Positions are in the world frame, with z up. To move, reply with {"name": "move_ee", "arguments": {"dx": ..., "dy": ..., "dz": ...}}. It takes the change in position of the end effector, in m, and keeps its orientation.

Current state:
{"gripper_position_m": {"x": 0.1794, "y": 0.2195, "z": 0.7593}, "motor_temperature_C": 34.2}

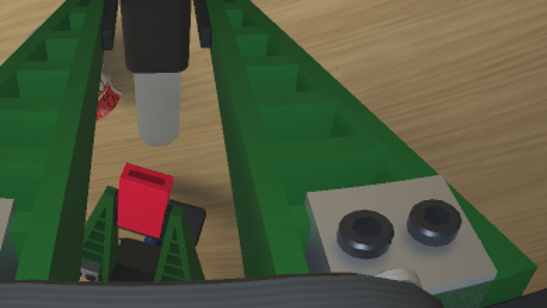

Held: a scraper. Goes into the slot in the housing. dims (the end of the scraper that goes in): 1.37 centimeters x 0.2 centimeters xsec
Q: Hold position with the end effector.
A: {"name": "move_ee", "arguments": {"dx": 0.0000, "dy": 0.0000, "dz": 0.0000}}
